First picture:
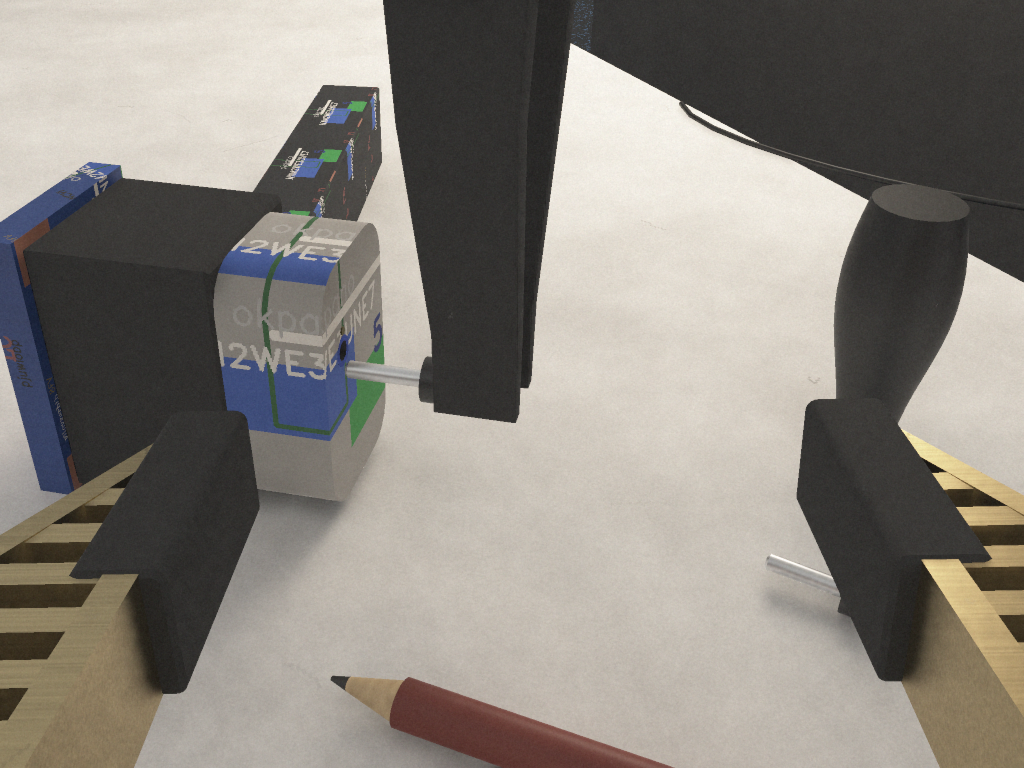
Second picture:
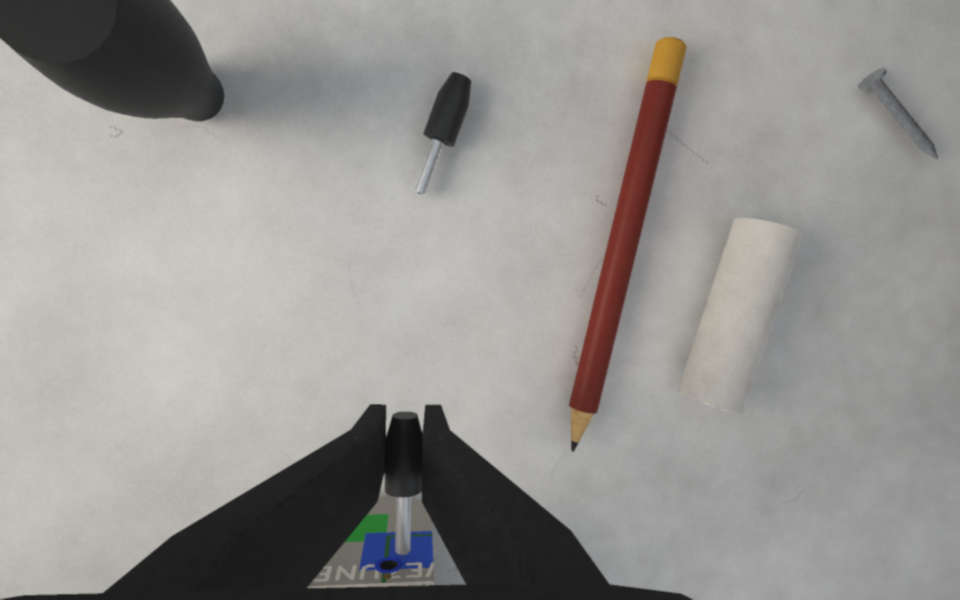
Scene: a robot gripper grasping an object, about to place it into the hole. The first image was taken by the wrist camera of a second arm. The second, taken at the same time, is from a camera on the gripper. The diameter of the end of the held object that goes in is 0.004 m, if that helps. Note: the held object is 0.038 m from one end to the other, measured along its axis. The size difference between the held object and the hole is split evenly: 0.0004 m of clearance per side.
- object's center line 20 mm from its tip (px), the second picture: [404, 481]
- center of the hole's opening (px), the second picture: [388, 565]

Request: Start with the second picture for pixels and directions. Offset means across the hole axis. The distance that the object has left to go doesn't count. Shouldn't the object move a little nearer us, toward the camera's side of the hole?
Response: Yes

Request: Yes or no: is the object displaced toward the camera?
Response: No
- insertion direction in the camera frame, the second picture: [-0.03, 0.99, 0.11]
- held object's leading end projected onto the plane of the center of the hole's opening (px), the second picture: [402, 559]
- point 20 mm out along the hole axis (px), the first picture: [428, 361]
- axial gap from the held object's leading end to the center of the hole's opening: 2.0 mm
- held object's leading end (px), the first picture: [347, 368]
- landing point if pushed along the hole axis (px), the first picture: [338, 367]
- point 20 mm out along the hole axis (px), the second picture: [389, 493]
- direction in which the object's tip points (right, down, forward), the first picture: [-0.98, -0.13, 0.15]
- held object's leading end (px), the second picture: [402, 552]
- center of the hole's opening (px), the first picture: [343, 350]

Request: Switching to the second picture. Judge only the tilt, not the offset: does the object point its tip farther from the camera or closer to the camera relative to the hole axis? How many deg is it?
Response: 0°

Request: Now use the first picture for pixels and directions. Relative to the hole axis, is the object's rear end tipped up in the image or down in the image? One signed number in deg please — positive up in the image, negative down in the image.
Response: 0
